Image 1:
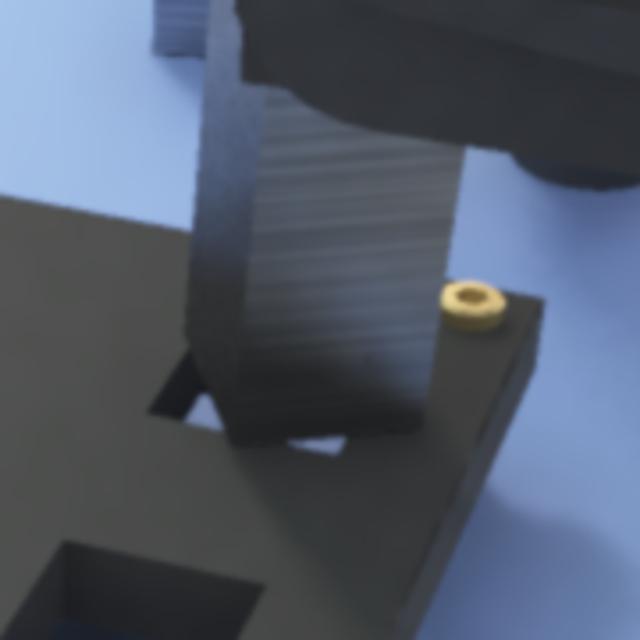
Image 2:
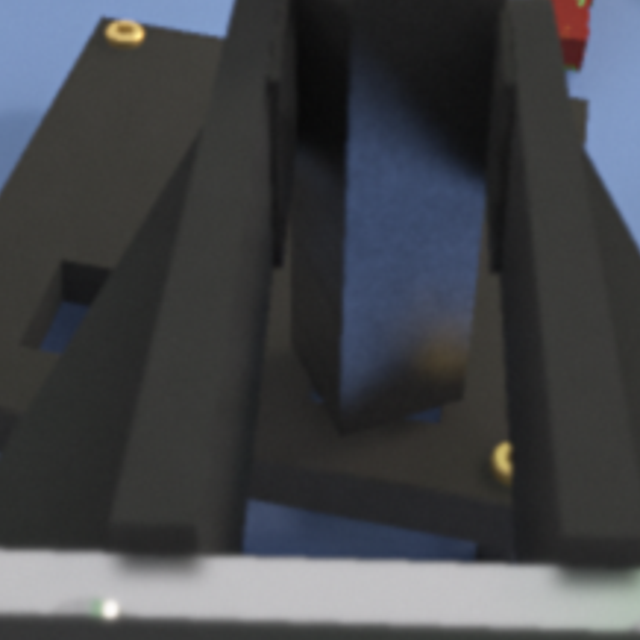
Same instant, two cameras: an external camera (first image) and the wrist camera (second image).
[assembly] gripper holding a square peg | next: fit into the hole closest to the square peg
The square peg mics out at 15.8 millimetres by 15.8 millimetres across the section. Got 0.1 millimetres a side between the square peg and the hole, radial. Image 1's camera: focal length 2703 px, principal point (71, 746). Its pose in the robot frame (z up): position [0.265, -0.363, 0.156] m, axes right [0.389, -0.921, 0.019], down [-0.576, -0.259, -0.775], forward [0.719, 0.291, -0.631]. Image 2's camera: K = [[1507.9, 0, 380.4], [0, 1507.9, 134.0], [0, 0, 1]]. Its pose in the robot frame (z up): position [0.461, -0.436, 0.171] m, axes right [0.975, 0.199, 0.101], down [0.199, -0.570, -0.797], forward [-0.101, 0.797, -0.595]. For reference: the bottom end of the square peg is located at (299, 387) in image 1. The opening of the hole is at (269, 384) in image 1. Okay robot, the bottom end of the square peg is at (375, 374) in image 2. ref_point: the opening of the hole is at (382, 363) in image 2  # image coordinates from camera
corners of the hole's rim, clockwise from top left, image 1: (206, 319), (389, 356), (337, 454), (145, 413)
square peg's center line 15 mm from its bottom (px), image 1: (318, 228)
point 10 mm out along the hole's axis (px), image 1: (277, 276)
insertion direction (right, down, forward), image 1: [-0.02, 0.78, 0.63]
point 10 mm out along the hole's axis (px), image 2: (391, 304)
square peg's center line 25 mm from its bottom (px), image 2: (383, 220)
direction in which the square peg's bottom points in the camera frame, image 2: [-0.04, 0.78, 0.62]
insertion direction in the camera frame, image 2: [-0.10, 0.80, 0.60]
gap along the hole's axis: 0.7 mm
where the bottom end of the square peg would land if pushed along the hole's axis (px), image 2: (375, 378)
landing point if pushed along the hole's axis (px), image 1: (299, 394)

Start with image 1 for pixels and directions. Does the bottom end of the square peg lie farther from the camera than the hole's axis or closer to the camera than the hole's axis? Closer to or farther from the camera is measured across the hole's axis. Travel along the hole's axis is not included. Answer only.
closer

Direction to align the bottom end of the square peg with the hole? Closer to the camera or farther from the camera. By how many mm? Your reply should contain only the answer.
1.1 mm farther

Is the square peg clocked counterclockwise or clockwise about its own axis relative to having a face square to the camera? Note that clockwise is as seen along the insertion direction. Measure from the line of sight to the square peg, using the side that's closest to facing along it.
counterclockwise

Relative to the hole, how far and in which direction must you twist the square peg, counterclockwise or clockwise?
Twist it 32° clockwise.

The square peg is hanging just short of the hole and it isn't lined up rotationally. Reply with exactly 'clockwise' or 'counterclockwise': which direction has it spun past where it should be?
counterclockwise

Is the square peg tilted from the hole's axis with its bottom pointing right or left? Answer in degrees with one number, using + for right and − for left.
-2

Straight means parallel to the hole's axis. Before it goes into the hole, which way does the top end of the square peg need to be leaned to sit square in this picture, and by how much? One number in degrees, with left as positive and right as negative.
2°

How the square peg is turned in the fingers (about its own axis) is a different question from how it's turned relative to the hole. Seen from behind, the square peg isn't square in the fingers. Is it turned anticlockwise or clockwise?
anticlockwise

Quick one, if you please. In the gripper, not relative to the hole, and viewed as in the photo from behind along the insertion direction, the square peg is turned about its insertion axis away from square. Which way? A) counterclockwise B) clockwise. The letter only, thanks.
A

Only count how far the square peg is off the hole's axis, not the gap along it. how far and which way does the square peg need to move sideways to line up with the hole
2.5 mm left

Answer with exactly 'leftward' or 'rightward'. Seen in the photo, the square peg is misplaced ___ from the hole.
rightward

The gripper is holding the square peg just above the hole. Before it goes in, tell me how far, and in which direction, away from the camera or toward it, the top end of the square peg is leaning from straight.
4 degrees, toward the camera

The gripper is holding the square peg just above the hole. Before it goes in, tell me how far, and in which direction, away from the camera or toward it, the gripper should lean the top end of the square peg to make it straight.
4 degrees, away from the camera

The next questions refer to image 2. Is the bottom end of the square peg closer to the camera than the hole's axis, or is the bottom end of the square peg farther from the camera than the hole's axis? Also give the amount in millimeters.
2.7 mm closer

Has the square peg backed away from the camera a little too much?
No
